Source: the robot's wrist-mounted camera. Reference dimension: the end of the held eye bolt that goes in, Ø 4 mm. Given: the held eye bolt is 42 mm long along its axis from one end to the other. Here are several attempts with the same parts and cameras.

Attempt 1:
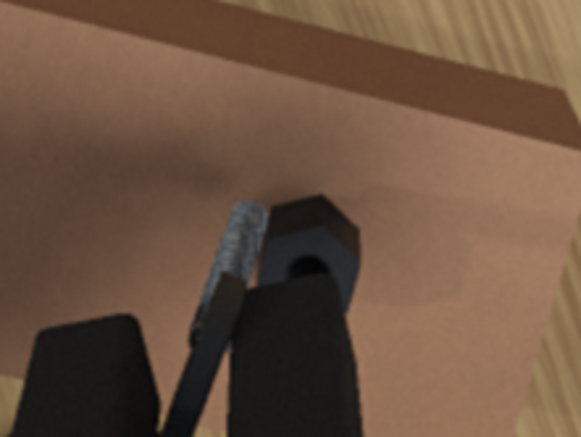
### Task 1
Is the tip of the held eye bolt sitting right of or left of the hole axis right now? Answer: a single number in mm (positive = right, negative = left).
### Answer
-7
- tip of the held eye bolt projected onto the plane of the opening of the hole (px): (249, 213)

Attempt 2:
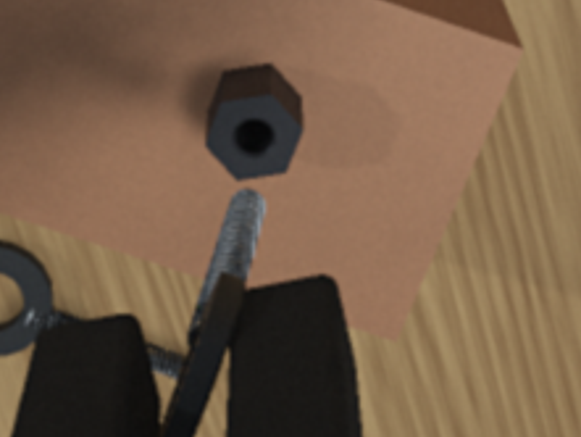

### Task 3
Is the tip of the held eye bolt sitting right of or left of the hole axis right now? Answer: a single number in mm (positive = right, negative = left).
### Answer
0
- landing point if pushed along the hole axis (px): (250, 129)

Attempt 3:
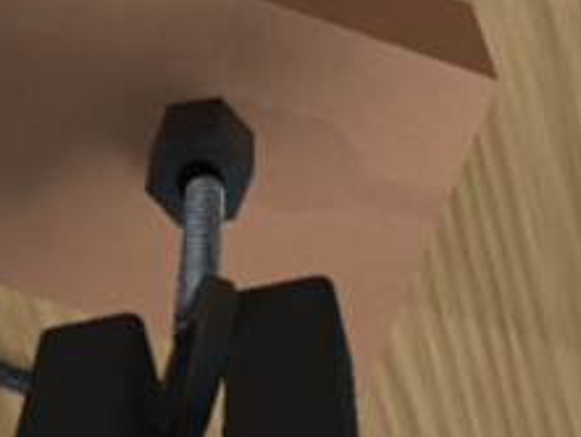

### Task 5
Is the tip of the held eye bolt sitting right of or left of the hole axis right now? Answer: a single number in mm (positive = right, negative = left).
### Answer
1
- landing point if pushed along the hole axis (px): (205, 191)
